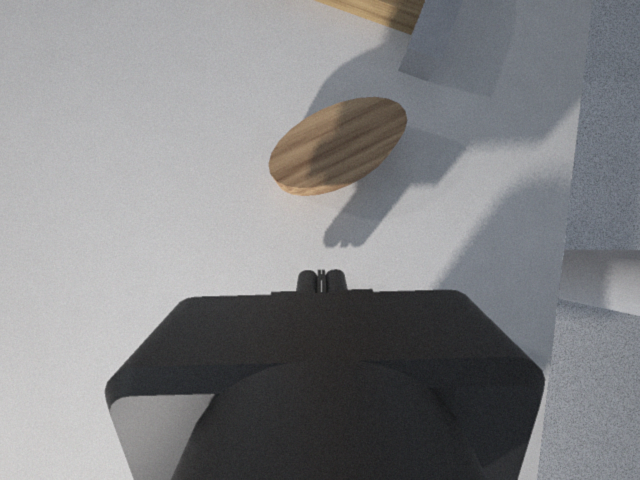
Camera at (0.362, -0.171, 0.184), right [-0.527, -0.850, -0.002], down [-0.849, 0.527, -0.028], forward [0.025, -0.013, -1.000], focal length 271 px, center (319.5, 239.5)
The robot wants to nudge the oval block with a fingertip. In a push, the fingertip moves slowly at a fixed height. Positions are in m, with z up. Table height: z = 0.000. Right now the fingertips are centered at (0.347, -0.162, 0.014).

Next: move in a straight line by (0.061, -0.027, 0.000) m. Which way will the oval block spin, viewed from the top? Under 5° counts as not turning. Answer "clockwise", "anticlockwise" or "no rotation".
clockwise
